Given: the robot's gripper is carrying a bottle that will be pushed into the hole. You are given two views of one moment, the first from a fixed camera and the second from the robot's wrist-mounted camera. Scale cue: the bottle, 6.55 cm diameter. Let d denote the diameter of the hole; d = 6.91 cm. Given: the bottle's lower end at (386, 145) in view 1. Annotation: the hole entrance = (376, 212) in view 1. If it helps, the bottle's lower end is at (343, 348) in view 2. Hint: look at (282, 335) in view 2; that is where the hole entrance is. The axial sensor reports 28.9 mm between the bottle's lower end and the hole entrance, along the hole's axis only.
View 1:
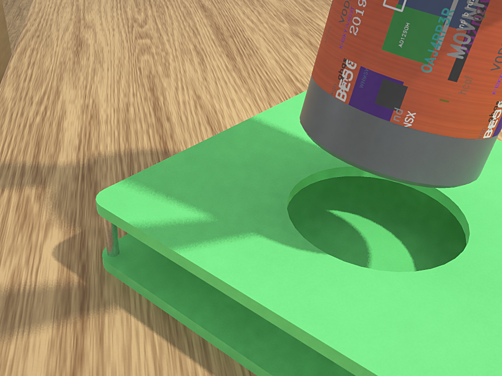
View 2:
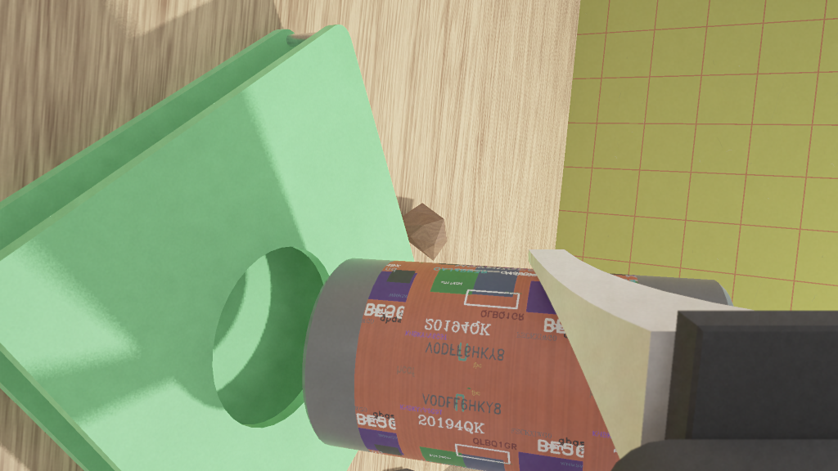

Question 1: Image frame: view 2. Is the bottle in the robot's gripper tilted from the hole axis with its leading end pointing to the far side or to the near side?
near side

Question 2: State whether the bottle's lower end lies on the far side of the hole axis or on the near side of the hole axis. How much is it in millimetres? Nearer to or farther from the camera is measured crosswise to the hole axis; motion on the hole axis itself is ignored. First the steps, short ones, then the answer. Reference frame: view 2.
View 2: leading end at (343, 348), hole at (282, 335)
View 1: leading end at (386, 145), hole at (376, 212)
Let g be the gap along the axis, d the offset away from view 2's camera, and s the offset downward in view 2
s ≈ -0.4 mm
In view 2 it looks 21.8 mm out along the axis: 0.78 g + 0.62 d = 21.8
In view 1 it looks -1.4 mm across the axis (right is positive): 0.97 d + 0.23 s = -1.4
Solving: g = 29.0 mm, d = -1.3 mm
=> 1.3 mm to the near side

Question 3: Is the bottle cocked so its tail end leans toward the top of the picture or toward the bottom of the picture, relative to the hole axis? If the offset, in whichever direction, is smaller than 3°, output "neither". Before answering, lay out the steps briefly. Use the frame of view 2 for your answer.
Leading end at (343, 348)
50 mm back along its center line: (481, 363)
If it were straight, that would be at (472, 378)
The difference has a component of 16.3 px toward the top of the picture
At about 3.13 px/mm, that's 16.3 / 3.13 = 5.2 mm
Its tail end leans asin(5.2 / 50) = 6° that way, so its leading end points toward the bottom of the picture
=> up

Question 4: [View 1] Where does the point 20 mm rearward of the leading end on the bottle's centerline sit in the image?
(405, 92)

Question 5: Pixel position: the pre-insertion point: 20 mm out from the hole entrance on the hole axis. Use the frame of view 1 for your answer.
(386, 167)

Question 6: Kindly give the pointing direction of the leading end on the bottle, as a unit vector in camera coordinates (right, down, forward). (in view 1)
[-0.22, 0.87, 0.45]

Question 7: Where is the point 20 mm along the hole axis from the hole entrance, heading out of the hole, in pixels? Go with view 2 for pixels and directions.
(325, 345)

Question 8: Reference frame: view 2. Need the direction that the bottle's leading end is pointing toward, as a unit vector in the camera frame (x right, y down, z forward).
[-0.96, -0.04, 0.28]

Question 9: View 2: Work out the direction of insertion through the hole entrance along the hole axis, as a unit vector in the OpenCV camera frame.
[-0.88, -0.10, 0.46]

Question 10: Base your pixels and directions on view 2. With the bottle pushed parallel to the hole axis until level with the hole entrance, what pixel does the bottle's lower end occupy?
(280, 334)

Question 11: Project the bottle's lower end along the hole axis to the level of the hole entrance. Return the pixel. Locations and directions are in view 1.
(372, 211)
